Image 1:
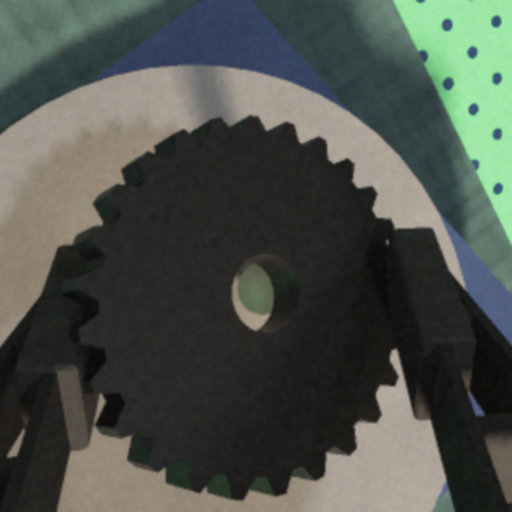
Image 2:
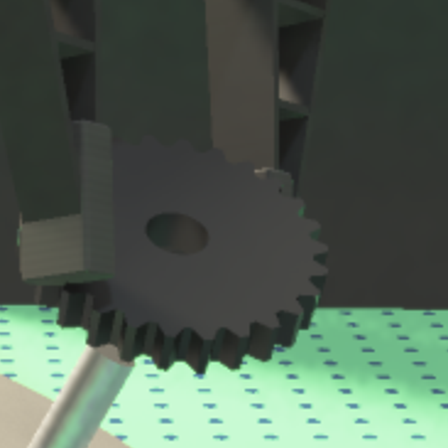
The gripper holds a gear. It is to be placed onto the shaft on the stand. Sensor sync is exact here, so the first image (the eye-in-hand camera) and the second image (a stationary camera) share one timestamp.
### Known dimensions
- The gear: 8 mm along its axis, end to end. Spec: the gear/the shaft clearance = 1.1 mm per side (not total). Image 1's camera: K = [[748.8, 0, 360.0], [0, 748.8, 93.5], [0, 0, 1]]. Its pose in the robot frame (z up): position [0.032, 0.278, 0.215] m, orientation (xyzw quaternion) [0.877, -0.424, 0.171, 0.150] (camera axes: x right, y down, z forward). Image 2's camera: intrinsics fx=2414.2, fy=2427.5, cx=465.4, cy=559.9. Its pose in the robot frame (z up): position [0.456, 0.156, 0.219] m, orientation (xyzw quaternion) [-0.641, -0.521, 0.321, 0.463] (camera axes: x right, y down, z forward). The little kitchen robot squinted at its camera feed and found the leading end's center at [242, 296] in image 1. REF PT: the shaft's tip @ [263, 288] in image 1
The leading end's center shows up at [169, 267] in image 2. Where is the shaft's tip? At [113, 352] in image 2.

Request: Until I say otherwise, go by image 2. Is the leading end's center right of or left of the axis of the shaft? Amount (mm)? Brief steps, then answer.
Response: Leading end at [169, 267], shaft at [113, 352]
Gap along the axis ≈ 18.8 mm
Pushed straight on, it lands at [121, 350]
Its miss has a component of 6.6 px right
Scale that way ≈ 5.35 px/mm
Offset = 6.6 / 5.35 = 1.2 mm
Answer: 1.2 mm right
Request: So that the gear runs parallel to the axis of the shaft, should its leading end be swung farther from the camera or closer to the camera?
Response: Closer
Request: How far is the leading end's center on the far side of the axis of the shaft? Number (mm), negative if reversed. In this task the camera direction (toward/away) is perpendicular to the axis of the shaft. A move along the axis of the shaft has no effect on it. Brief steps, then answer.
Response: Leading end at [169, 267], shaft at [113, 352]
Gap along the axis ≈ 18.8 mm
Pushed straight on, it lands at [121, 350]
Its miss has a component of 6.3 px farther from the camera
Scale that way ≈ 1.66 px/mm
Offset = 6.3 / 1.66 = 3.8 mm
Answer: +3.8
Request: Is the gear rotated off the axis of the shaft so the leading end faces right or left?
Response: Right
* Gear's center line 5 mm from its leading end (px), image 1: [256, 294]
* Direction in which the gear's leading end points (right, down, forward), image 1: [-0.58, 0.29, 0.76]
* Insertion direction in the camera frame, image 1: [-0.14, 0.26, 0.96]
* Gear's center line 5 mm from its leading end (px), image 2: [174, 247]
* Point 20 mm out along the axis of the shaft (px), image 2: [164, 263]
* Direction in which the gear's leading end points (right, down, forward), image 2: [-0.25, 0.67, 0.69]
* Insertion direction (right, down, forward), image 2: [-0.52, 0.79, 0.31]
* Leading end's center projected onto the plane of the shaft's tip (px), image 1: [243, 296]
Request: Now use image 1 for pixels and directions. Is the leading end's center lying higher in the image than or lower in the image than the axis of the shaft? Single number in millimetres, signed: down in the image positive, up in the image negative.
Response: +1.5
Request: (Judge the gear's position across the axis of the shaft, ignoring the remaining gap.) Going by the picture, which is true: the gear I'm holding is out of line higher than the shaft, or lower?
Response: lower
